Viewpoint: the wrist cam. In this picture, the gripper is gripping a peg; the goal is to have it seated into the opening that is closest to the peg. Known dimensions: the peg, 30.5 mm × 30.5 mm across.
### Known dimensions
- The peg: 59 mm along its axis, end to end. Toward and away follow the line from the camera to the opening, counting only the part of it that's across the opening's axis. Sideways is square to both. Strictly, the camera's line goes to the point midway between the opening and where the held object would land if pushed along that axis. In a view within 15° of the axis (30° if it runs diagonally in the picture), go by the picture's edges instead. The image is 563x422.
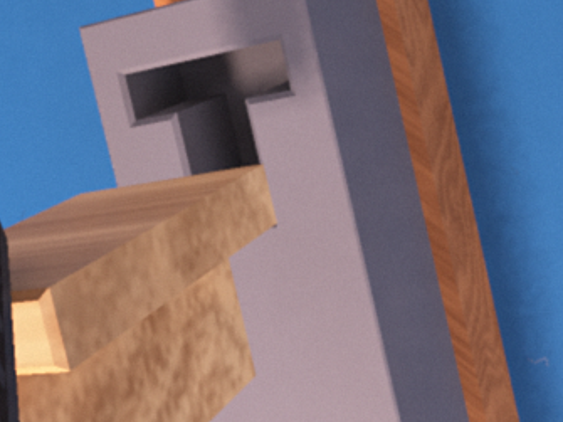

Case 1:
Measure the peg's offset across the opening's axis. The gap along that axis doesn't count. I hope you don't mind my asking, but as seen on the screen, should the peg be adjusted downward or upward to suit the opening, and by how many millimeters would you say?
Upward, 17 mm

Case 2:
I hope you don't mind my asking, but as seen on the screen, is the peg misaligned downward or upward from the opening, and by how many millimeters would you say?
Downward, 17 mm

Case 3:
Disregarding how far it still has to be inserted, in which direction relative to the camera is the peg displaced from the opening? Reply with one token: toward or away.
toward

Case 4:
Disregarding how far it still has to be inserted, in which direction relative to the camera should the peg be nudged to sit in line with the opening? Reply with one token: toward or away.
away
